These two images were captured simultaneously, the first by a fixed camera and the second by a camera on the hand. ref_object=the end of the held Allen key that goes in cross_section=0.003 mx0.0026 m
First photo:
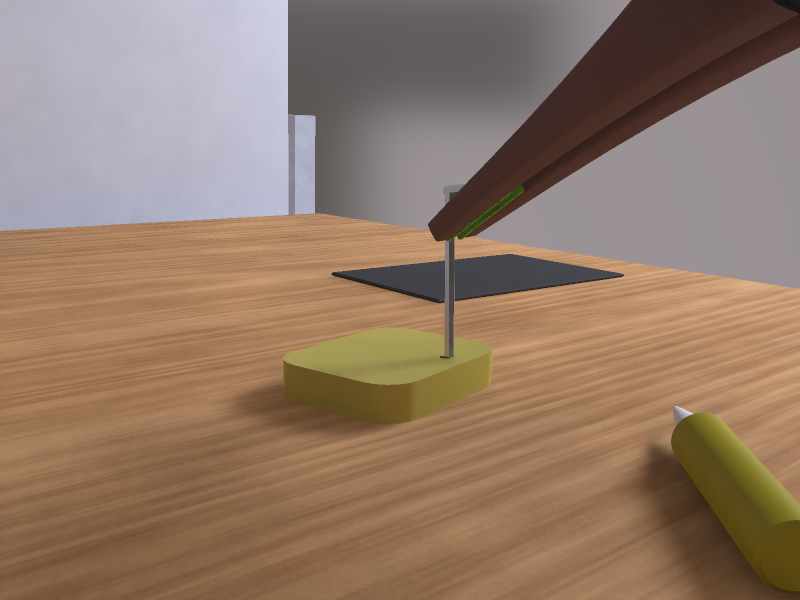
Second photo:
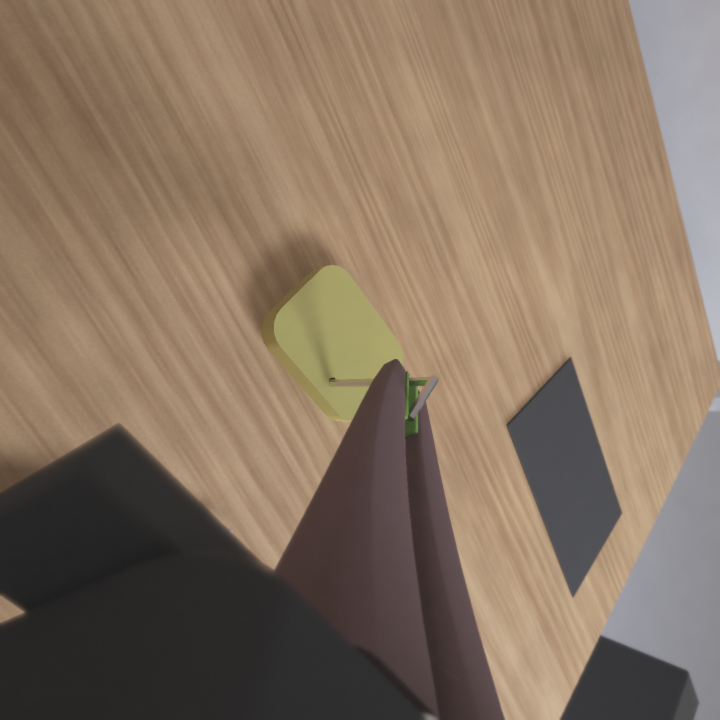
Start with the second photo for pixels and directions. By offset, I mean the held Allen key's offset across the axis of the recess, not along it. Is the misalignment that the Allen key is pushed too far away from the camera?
No

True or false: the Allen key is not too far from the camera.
True

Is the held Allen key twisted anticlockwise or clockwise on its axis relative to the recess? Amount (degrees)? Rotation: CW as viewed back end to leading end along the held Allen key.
Hard to tell from this view: somewhere between 34.0° clockwise and 3.0° anticlockwise. I'd look again from closer, or from another side.

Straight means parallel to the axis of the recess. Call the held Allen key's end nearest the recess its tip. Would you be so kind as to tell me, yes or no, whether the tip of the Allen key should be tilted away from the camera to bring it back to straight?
Yes

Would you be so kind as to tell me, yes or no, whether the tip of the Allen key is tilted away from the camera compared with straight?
No

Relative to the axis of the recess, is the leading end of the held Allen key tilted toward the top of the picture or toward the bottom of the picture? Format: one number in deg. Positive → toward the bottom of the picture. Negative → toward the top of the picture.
-0.5
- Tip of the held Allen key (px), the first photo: [449, 356]
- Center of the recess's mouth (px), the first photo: [444, 357]
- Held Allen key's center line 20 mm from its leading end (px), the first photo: [449, 288]
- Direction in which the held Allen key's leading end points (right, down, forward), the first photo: [0.00, 1.00, 0.03]
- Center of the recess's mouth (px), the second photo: [332, 380]
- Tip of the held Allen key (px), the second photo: [330, 383]
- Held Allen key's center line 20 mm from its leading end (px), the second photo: [368, 382]
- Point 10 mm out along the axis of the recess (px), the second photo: [347, 380]
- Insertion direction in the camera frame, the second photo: [-0.61, 0.05, 0.79]
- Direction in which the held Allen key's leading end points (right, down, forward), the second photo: [-0.73, 0.04, 0.68]
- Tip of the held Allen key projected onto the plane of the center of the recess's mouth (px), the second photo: [330, 383]
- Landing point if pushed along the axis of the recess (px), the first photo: [449, 358]
